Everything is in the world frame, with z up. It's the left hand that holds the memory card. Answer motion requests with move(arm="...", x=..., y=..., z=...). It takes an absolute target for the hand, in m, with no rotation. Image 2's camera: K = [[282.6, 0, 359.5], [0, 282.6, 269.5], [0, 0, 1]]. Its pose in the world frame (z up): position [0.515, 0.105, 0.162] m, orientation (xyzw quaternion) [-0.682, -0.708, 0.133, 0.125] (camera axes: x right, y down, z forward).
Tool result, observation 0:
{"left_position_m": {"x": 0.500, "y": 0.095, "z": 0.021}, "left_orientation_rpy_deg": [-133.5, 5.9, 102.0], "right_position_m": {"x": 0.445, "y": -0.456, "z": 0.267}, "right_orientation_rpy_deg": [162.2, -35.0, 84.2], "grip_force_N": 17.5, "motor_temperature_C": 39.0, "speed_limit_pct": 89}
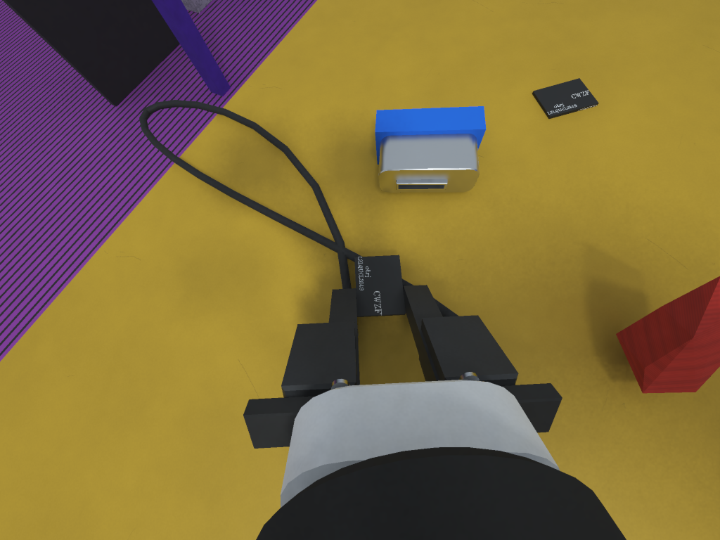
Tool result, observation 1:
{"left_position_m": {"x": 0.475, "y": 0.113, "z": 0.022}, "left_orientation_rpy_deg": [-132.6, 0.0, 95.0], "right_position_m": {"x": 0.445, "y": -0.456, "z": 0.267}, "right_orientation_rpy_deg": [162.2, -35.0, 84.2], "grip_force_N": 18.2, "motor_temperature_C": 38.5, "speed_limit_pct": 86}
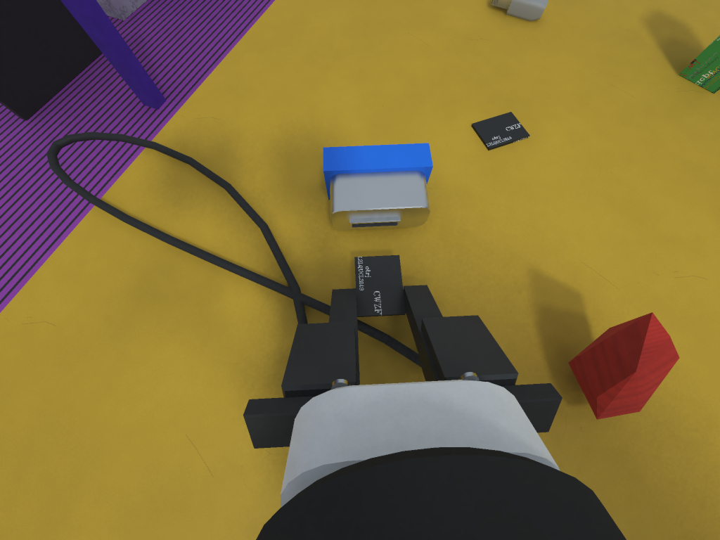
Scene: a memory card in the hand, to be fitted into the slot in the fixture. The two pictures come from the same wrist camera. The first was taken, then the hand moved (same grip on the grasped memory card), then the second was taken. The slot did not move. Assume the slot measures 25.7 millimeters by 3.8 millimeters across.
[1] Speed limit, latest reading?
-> 86%

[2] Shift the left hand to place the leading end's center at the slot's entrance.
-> move(arm="left", x=0.456, y=0.112, z=0.023)

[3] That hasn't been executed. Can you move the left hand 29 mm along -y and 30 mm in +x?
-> move(arm="left", x=0.505, y=0.084, z=0.022)
